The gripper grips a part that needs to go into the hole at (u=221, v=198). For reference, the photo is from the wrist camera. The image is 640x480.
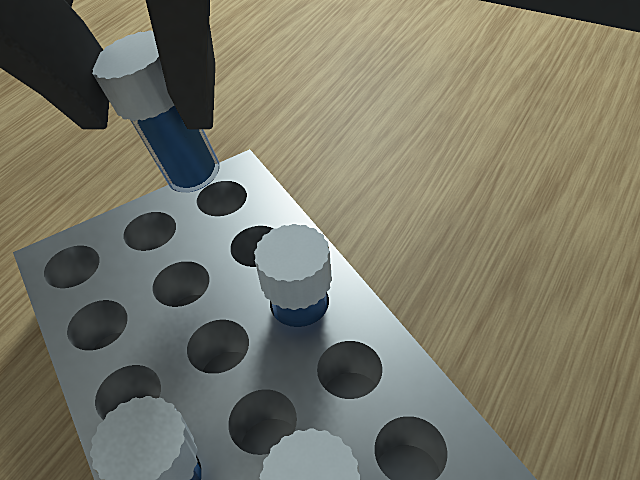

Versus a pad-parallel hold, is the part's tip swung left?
no

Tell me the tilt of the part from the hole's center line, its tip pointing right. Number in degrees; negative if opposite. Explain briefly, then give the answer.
Tip at [194, 174]
30 mm back along its center line: [152, 95]
If it were straight, that would be at [170, 93]
The difference has a component of 18.7 px left
At about 3.73 px/mm, that's 18.7 / 3.73 = 5.0 mm
Its top leans asin(5.0 / 30) = 10° that way, so its tip points right
Answer: 10

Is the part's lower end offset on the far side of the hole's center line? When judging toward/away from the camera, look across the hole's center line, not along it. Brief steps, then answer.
Tip at [194, 174], hole at [221, 198]
Gap along the axis ≈ 28.8 mm
Pushed straight in, it lands at [213, 236]
Its miss has a component of 35.1 px towards the camera
Scale that way ≈ 1.97 px/mm
Offset = 35.1 / 1.97 = 17.8 mm
Answer: no
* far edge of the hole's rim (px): [217, 181]
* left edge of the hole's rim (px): [196, 204]
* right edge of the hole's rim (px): [246, 191]
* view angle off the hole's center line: 47 degrees
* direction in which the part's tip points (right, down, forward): [0.24, 0.64, 0.73]
